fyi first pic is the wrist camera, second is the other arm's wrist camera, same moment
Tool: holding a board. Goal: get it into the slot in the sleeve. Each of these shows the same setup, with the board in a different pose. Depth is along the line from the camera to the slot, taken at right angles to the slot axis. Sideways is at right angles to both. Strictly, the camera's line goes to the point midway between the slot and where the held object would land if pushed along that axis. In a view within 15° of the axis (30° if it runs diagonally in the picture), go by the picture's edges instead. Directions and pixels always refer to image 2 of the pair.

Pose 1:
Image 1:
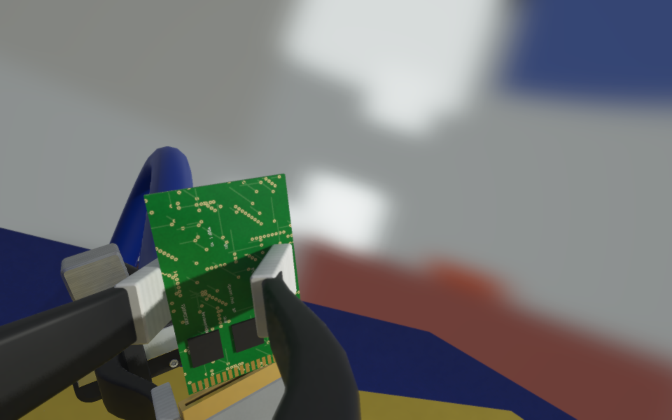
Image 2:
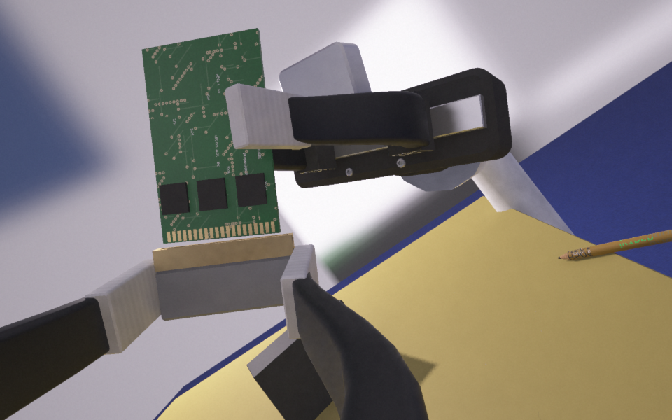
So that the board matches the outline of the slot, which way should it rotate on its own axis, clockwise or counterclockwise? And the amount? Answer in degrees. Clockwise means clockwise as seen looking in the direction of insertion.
counterclockwise, 12°
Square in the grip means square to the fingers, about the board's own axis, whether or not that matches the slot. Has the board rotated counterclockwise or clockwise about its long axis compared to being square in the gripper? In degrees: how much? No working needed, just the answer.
counterclockwise, 28°
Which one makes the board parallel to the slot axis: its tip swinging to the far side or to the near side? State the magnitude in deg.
far side, 2°
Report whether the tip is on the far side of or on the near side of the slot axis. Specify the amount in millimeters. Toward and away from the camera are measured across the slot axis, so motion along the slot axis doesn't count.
far side, 2.0 mm
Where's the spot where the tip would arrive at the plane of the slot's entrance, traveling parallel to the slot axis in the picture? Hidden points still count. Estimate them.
[221, 241]
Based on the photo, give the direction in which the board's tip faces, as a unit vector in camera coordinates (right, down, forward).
[0.10, 0.99, 0.01]

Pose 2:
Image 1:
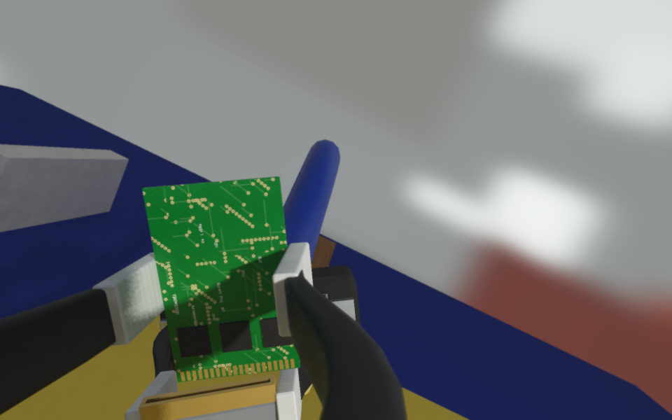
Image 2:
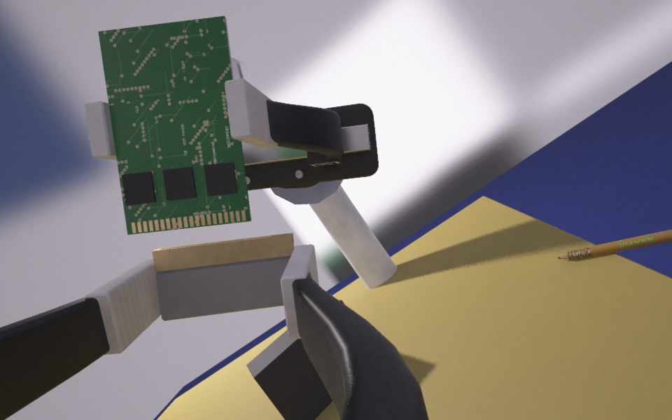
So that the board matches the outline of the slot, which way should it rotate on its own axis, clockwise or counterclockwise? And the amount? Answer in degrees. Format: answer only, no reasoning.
counterclockwise, 5°
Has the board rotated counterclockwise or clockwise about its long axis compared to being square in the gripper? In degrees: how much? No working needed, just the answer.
counterclockwise, 6°
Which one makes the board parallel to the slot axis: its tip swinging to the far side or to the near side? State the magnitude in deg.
0°
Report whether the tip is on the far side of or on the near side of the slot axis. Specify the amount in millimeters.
far side, 5.2 mm
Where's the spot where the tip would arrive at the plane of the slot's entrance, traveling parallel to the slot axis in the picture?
[192, 244]
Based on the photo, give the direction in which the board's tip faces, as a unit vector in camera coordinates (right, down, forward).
[0.11, 0.99, 0.06]

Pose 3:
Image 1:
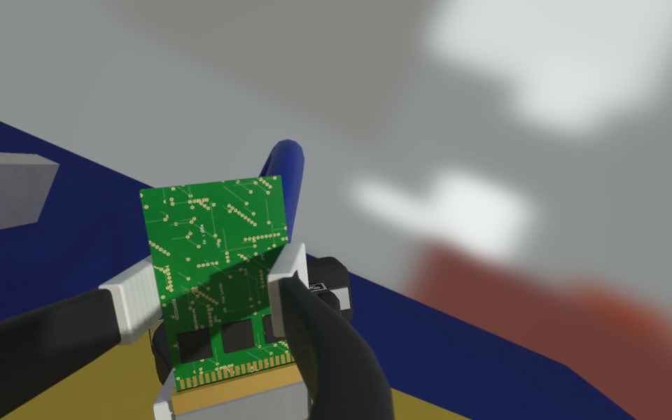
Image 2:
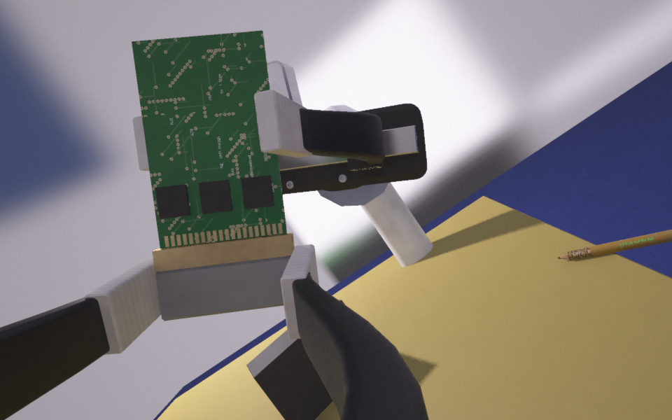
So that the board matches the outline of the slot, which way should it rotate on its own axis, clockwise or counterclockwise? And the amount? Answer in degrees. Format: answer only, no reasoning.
0°
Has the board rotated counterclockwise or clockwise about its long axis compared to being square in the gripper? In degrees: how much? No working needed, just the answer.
counterclockwise, 19°
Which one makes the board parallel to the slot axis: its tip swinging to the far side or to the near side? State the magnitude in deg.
0°
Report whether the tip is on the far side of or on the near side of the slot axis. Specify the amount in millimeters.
far side, 0.1 mm
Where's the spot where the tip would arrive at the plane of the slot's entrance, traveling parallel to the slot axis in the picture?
[224, 241]
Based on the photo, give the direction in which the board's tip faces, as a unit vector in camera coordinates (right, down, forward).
[0.11, 0.99, 0.05]

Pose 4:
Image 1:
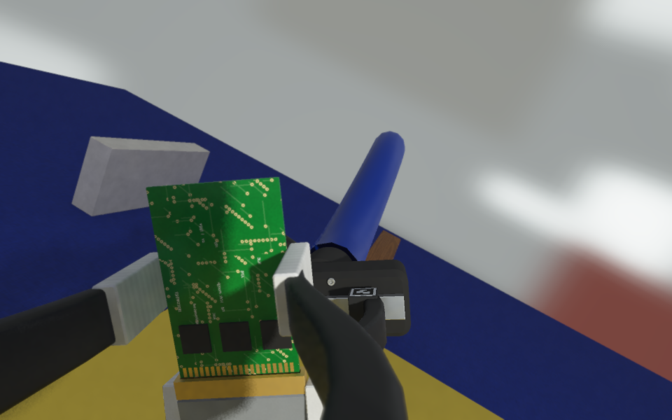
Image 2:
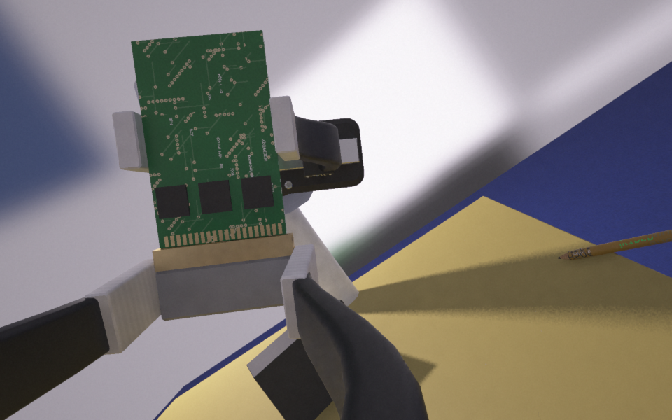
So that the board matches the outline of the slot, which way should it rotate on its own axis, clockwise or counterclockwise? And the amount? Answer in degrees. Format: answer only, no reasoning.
0°
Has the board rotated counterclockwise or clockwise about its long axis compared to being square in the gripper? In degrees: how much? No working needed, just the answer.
0°
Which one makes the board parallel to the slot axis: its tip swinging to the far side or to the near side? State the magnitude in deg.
0°
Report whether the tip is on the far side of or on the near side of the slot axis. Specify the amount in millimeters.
0.0 mm
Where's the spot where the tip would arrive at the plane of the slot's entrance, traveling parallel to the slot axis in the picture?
[224, 241]
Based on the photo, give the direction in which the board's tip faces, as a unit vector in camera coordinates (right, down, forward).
[0.11, 0.99, 0.06]

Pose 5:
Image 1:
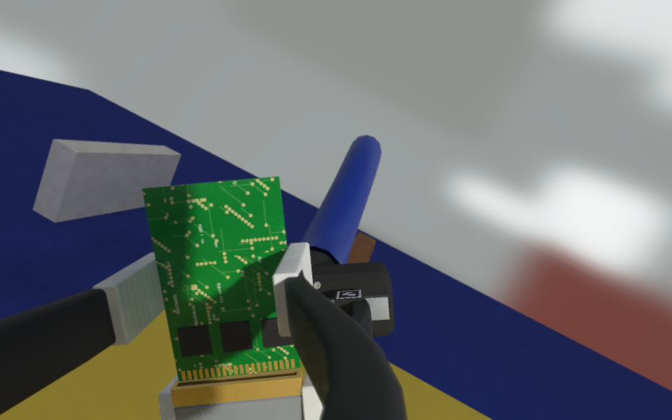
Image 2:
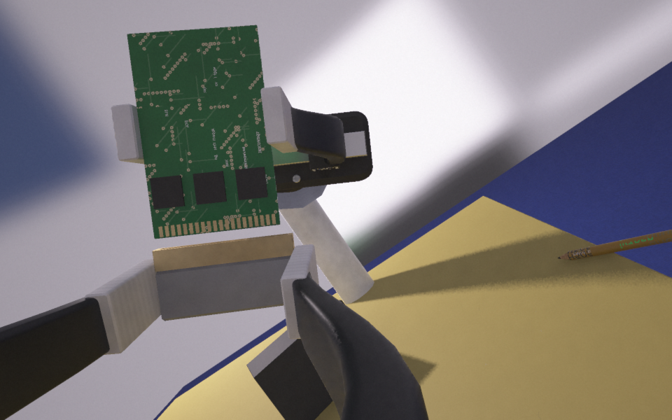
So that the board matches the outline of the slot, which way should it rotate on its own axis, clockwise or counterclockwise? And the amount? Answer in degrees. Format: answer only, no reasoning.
clockwise, 1°
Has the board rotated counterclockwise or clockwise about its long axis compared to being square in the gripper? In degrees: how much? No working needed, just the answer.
counterclockwise, 6°
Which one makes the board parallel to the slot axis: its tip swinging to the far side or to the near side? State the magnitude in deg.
0°
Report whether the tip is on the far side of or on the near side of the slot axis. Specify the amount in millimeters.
far side, 2.6 mm
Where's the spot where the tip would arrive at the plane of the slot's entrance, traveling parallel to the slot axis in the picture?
[220, 241]
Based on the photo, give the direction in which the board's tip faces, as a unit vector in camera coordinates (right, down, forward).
[0.11, 0.99, 0.05]

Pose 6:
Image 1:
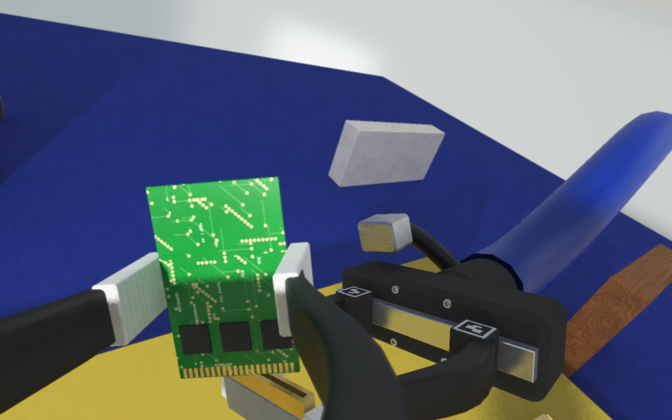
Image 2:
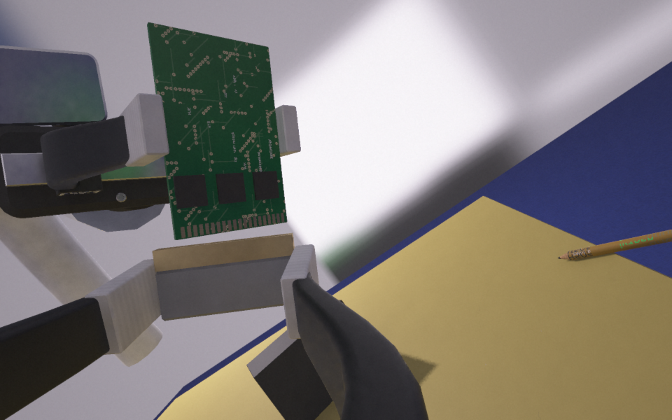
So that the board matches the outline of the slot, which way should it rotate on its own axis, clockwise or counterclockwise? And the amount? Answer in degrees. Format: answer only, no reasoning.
clockwise, 37°
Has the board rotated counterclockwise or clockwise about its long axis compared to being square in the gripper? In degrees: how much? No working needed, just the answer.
0°
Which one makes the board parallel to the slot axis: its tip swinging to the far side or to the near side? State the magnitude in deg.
0°
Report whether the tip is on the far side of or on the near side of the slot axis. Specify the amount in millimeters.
far side, 6.3 mm
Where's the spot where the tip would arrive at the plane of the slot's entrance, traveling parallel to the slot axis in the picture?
[237, 237]
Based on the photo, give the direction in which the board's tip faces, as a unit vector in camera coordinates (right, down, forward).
[0.10, 0.99, 0.06]
